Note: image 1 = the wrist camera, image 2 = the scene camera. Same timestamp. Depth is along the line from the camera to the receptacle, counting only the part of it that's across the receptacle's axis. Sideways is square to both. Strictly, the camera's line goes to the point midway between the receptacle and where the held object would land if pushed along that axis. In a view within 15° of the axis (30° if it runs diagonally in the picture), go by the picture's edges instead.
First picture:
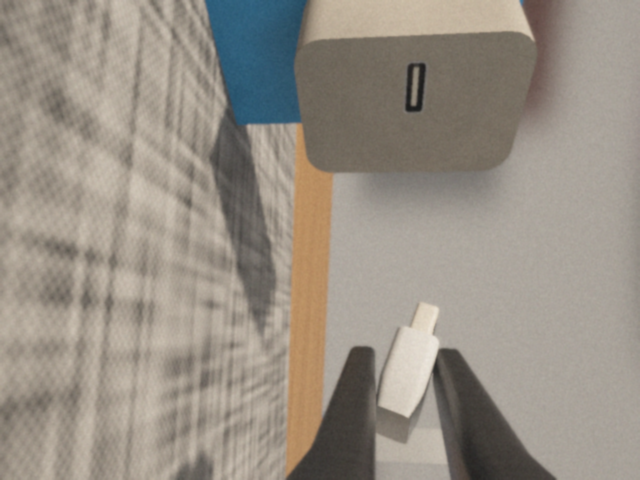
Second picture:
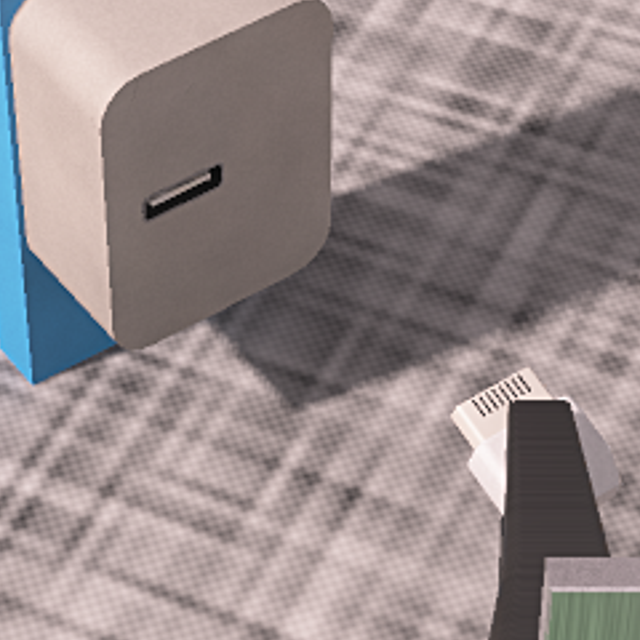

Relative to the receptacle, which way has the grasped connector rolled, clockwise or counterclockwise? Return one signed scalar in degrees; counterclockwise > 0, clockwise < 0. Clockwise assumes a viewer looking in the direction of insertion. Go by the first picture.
0

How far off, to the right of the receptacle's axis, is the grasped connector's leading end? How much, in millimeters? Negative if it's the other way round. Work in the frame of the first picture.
-2.0

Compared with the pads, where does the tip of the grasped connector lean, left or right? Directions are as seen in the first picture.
Right

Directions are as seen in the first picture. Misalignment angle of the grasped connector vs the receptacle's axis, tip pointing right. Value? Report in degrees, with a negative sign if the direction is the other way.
19

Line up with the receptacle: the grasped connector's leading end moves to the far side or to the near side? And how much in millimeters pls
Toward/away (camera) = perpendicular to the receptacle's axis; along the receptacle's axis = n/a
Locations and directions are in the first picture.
Near side, 14.8 mm

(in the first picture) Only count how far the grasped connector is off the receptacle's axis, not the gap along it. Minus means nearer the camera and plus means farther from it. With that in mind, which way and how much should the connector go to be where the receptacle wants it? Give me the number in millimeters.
-14.8 mm
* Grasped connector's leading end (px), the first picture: (425, 322)
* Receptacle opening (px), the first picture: (415, 88)
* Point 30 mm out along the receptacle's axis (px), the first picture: (420, 155)
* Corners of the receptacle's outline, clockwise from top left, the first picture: (407, 63), (426, 62), (422, 111), (404, 112)
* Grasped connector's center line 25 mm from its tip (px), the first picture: (391, 423)
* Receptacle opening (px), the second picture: (183, 192)
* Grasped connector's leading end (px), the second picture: (490, 391)
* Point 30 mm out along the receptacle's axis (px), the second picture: (277, 286)
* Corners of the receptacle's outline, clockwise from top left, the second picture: (144, 200), (220, 163), (221, 184), (145, 221)
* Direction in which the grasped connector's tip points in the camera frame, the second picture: [-0.54, -0.75, 0.39]
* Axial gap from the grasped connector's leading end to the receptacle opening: 71.6 mm
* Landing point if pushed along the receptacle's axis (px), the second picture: (248, 161)
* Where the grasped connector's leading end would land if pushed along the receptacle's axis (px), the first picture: (411, 128)
